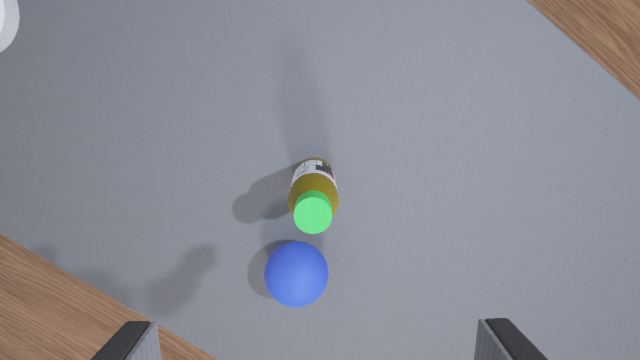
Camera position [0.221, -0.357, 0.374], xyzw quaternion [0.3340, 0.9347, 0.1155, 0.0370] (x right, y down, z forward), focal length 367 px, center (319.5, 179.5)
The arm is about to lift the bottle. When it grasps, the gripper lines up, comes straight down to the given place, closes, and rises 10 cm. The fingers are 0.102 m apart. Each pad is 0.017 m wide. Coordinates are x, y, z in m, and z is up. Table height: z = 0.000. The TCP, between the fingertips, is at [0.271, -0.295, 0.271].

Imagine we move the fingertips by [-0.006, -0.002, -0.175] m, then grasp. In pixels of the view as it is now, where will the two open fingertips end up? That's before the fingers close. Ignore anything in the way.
[257, 186] and [387, 185]

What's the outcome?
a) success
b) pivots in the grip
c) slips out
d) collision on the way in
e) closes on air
c
